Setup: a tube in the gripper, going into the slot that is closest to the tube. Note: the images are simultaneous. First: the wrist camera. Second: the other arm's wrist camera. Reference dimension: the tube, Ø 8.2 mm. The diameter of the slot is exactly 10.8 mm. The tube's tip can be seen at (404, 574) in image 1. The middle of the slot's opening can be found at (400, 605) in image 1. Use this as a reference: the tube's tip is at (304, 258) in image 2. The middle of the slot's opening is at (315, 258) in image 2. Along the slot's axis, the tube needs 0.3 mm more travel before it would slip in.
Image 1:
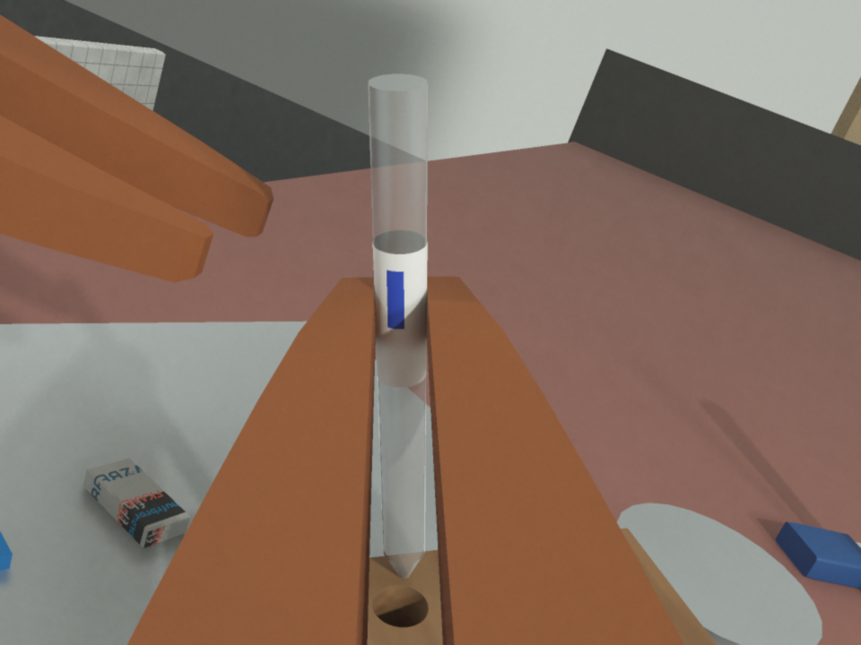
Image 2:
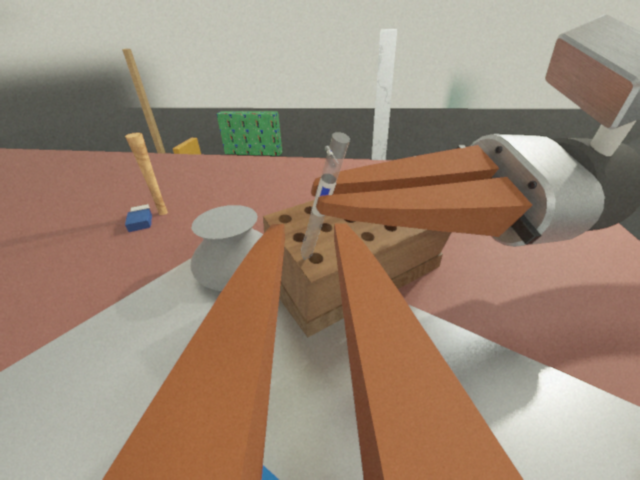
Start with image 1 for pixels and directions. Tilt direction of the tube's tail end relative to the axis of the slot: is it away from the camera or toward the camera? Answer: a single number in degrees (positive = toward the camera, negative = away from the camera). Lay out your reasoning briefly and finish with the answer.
Tip at (404, 574)
50 mm back along its center line: (401, 366)
If it were straight, that would be at (440, 352)
The difference has a component of 16.1 px toward the camera
At about 2.8 px/mm, that's 16.1 / 2.8 = 5.8 mm
Its tail end leans asin(5.8 / 50) = 7° that way, so its tip points away from the camera
Answer: +7
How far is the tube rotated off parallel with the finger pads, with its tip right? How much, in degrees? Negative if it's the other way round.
0
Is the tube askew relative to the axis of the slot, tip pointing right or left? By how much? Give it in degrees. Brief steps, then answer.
Tip at (404, 574)
50 mm back along its center line: (401, 366)
If it were straight, that would be at (440, 352)
The difference has a component of 35.6 px left
At about 5.92 px/mm, that's 35.6 / 5.92 = 6.0 mm
Its tail end leans asin(6.0 / 50) = 7° that way, so its tip points right
Answer: Right, 7 degrees
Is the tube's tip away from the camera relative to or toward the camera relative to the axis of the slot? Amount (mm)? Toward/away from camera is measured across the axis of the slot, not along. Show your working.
Image 1: tip at (404, 574), slot at (400, 605)
Image 2: tip at (304, 258), slot at (315, 258)
Let g be the gap along the axis, d the offset away from image 1's camera, and s the offset to the right in image 1
s ≈ -0.2 mm
In image 1 it looks 5.8 mm out along the axis: 0.72 g + 0.7 d = 5.8
In image 2 it looks -7.8 mm across the axis (right is positive): -0.97 d - 0.22 s = -7.8
Solving: g = 0.2 mm, d = 8.1 mm
Answer: Away, 8.1 mm
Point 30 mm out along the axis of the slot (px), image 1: (421, 476)
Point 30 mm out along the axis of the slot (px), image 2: (319, 227)
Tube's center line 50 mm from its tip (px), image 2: (319, 209)
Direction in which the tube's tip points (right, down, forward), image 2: [-0.21, 0.61, 0.76]
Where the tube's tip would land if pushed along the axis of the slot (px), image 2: (304, 259)
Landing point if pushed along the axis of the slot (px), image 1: (404, 576)
